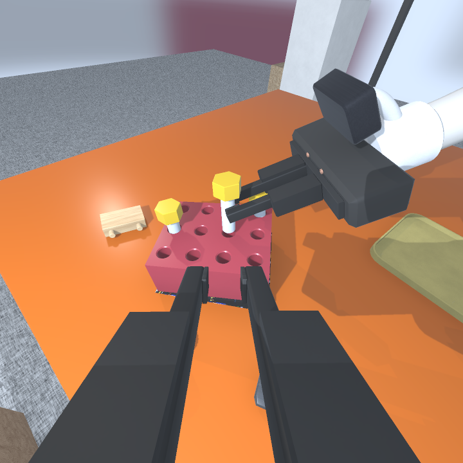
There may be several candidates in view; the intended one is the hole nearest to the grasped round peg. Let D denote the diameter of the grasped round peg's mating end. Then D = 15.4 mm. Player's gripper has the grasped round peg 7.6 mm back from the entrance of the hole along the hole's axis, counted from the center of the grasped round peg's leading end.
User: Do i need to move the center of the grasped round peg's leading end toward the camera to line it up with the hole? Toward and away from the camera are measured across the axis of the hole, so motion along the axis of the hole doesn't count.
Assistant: no
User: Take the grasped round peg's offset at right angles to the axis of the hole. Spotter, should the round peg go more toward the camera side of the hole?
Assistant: No
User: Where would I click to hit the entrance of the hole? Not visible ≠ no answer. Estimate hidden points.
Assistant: [228, 232]
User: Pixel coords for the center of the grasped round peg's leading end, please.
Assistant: [228, 229]
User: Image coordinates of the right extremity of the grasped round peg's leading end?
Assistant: [234, 228]
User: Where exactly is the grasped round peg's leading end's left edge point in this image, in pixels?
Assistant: [223, 229]
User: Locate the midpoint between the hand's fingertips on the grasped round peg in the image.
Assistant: [225, 208]
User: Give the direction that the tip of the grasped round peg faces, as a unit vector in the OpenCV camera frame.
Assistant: [0.03, 0.72, 0.69]
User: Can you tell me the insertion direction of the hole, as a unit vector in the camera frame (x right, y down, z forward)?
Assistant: [0.06, 0.70, 0.71]
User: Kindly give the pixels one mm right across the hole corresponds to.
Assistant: 0.8
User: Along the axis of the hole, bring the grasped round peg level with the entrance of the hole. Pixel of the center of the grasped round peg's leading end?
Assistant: [229, 233]
